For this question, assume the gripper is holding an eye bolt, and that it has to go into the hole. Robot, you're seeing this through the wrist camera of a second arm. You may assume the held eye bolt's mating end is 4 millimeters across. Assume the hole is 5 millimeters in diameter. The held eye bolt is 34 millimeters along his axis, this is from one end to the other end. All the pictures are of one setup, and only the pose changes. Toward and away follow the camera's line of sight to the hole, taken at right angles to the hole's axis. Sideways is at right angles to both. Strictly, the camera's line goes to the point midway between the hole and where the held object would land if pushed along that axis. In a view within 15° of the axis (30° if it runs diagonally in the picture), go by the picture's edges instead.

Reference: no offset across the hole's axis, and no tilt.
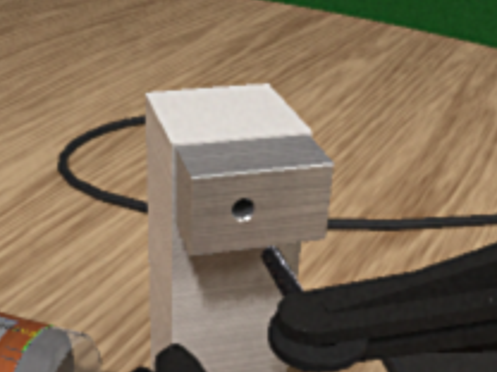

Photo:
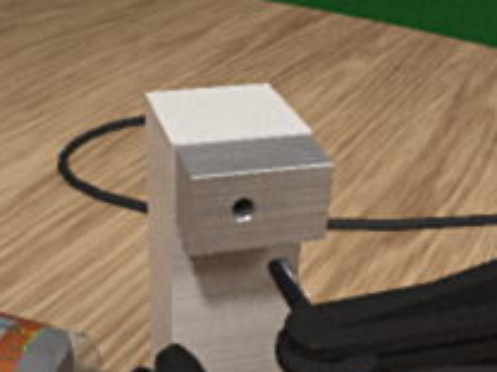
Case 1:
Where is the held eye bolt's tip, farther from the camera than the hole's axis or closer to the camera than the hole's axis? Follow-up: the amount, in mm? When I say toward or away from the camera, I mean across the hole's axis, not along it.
0.0 mm
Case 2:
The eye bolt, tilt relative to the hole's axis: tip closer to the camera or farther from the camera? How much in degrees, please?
0.1° closer
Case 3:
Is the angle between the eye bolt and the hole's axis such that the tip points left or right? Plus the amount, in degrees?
0.1° right
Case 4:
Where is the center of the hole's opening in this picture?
(243, 209)
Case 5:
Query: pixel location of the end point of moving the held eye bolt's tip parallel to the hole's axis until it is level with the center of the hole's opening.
(243, 209)
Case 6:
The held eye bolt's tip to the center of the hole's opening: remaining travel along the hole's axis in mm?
21.6 mm

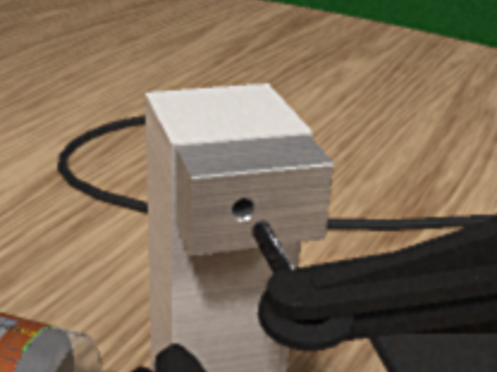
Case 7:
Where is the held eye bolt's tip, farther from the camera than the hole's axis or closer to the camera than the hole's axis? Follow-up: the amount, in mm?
1.9 mm closer
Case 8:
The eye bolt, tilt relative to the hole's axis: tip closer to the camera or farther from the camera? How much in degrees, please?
4.4° closer
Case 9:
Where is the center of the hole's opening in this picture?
(243, 209)
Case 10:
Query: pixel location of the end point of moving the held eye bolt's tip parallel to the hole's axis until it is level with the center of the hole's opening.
(243, 200)
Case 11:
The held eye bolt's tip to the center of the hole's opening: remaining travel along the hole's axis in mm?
11.6 mm

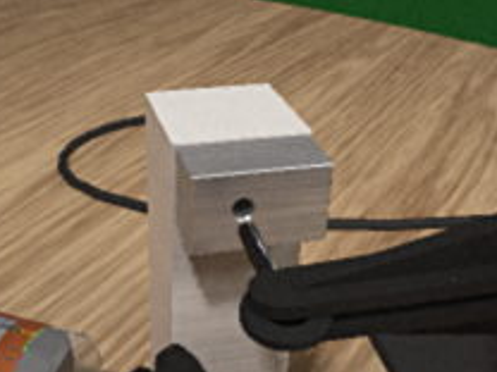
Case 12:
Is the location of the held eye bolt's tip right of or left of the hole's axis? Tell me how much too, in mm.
1.6 mm left
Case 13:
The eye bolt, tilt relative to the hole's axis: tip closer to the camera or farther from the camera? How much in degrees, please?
5.0° closer
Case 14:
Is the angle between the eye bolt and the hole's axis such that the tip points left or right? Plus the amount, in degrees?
3.1° right
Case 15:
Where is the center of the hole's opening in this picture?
(243, 209)
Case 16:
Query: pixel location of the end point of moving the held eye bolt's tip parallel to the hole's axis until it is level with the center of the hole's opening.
(235, 210)
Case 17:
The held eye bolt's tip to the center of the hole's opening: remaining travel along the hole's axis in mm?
7.8 mm

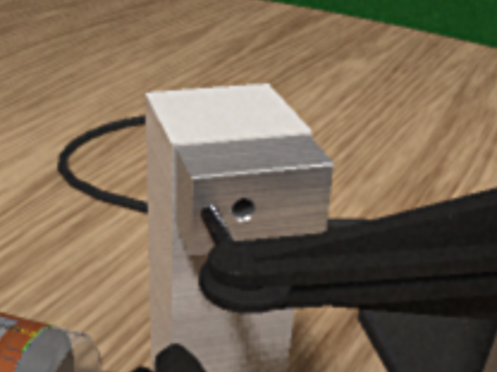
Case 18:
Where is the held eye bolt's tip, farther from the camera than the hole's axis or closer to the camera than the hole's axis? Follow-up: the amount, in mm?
4.3 mm closer
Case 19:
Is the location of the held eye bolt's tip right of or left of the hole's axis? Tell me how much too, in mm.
6.7 mm left
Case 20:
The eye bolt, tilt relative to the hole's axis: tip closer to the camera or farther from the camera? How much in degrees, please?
0.1° farther
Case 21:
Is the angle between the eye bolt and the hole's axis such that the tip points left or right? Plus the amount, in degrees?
0.3° left
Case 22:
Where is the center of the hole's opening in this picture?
(243, 209)
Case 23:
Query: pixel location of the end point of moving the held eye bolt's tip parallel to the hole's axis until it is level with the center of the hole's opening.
(207, 209)
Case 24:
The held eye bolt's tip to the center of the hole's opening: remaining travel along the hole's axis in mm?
1.1 mm

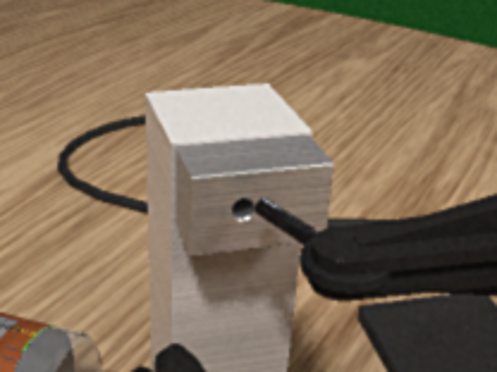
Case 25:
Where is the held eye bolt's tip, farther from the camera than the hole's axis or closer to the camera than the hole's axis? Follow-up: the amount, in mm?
2.8 mm closer
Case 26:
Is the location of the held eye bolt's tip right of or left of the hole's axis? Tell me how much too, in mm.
3.5 mm right
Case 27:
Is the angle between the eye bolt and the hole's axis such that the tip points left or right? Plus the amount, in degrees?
17.4° left
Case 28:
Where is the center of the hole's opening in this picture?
(243, 209)
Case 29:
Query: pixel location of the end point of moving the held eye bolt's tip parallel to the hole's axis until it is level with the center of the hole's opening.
(252, 191)
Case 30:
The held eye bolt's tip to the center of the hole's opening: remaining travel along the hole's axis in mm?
6.5 mm

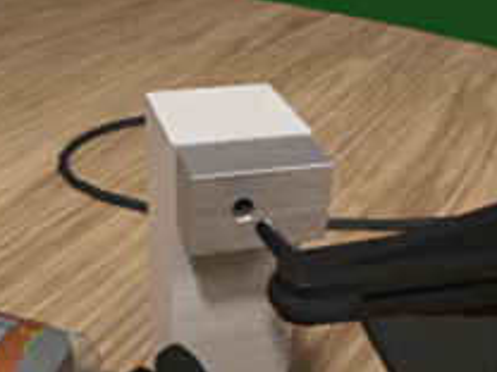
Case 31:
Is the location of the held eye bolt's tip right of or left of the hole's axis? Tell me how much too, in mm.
1.6 mm right
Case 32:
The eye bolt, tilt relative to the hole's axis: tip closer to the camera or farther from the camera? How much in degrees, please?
1.9° farther
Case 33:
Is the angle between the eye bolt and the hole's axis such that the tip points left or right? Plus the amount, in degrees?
4.2° left
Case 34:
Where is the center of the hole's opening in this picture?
(243, 209)
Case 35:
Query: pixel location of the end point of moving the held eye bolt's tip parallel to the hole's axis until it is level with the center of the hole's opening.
(250, 205)
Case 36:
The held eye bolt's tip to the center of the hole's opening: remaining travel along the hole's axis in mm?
8.6 mm

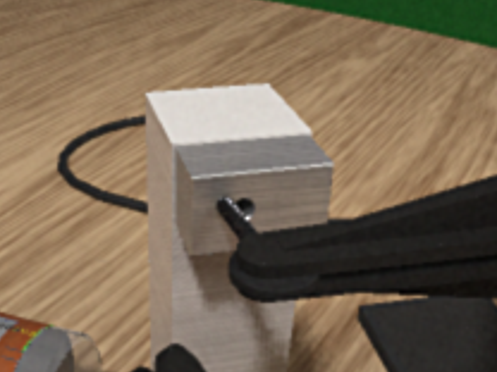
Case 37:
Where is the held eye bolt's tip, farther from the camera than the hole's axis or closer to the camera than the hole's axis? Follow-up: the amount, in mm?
3.7 mm closer
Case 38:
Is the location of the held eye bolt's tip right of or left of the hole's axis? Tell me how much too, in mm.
3.0 mm left
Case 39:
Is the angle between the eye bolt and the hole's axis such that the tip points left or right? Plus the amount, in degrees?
4.9° left
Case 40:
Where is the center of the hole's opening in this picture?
(243, 209)
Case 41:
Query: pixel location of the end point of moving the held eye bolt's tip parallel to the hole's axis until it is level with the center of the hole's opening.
(223, 203)
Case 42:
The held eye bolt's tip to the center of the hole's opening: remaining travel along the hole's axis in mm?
0.3 mm
